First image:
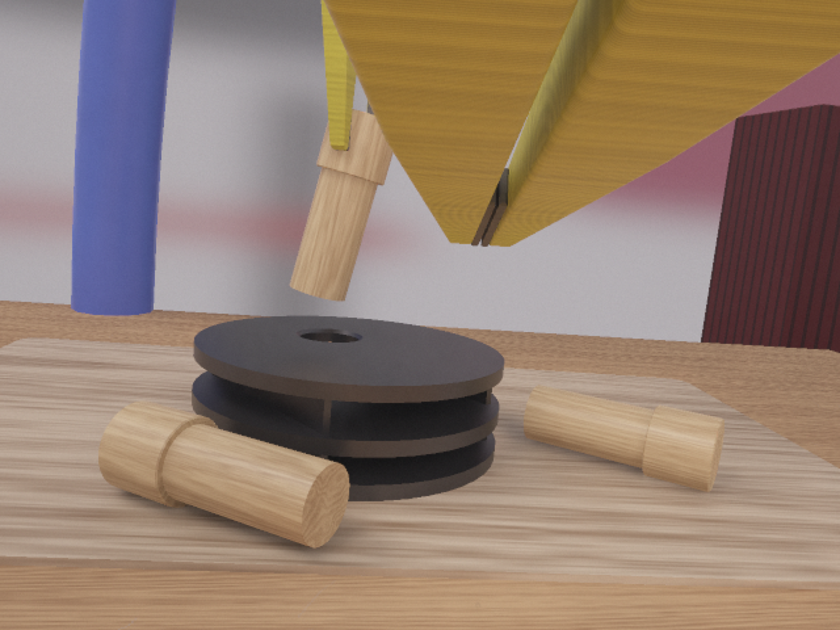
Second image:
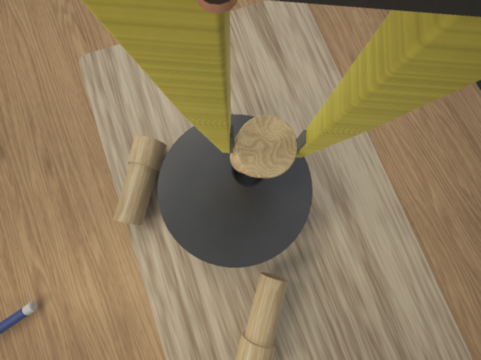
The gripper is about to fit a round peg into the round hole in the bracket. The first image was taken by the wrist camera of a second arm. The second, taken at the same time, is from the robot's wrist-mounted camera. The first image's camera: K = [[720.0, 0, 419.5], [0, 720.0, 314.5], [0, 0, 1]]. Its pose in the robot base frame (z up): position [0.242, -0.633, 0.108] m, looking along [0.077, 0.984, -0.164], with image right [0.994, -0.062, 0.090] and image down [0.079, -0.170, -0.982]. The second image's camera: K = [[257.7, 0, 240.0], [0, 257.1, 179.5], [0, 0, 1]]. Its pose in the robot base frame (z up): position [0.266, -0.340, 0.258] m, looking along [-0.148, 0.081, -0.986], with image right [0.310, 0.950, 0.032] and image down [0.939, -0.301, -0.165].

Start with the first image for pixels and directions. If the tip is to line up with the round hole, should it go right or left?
right
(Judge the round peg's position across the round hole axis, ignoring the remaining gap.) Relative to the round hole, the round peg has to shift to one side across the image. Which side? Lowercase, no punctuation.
right
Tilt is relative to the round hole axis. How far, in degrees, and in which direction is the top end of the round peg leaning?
12° to the right
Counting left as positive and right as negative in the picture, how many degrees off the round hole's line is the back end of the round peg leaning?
-12°
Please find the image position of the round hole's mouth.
[329, 335]
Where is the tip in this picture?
[317, 292]
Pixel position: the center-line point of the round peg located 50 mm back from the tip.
[348, 183]
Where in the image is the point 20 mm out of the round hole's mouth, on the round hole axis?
[332, 291]
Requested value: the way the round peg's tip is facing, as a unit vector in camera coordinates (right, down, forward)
[-0.29, 0.95, 0.13]
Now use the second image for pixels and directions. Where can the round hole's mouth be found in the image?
[248, 169]
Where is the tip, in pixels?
[246, 157]
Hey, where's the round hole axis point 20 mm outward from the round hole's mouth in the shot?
[250, 164]
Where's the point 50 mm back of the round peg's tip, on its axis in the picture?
[256, 151]
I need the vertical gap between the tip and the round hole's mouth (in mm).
19.2 mm
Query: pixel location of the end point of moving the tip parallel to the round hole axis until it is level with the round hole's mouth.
[244, 163]
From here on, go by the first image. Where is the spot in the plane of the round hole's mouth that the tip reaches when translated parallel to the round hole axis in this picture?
[314, 334]
